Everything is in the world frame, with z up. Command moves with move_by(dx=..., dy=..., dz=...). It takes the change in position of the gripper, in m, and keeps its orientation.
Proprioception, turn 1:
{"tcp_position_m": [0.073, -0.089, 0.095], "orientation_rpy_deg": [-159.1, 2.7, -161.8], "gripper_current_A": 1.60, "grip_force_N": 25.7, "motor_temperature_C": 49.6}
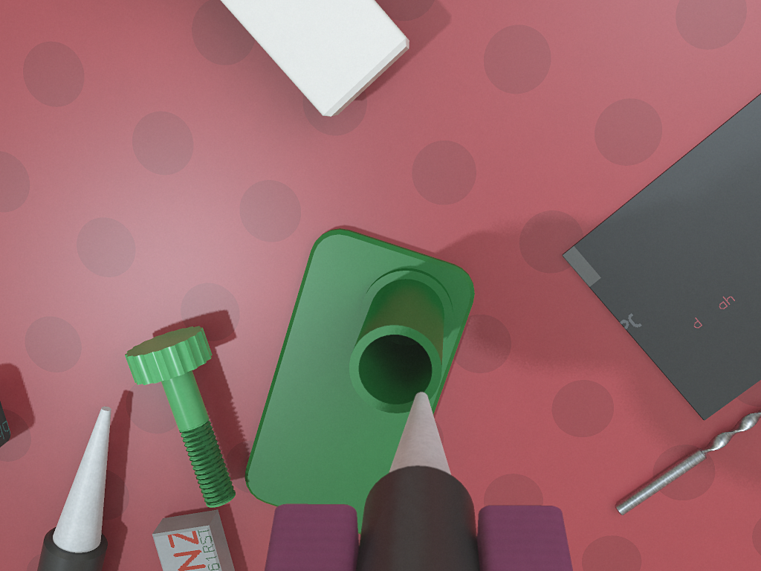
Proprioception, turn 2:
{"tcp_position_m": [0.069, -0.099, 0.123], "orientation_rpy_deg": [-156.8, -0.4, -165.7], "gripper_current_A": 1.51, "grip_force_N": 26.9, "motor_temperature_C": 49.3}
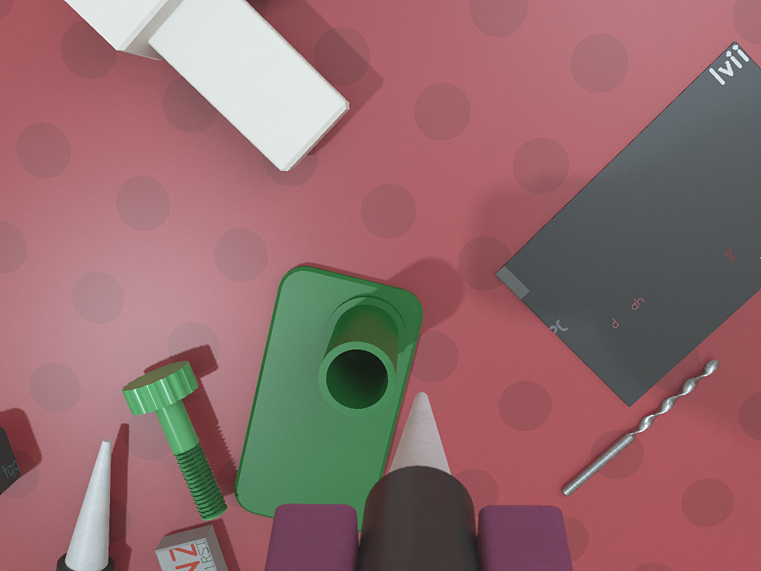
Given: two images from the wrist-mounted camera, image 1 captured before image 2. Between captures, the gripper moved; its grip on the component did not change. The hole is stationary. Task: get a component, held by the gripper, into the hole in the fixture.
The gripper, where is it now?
[0.069, -0.099, 0.123]
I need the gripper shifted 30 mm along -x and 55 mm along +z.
move_by(dx=-0.030, dy=0.000, dz=0.055)
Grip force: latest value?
26.9 N
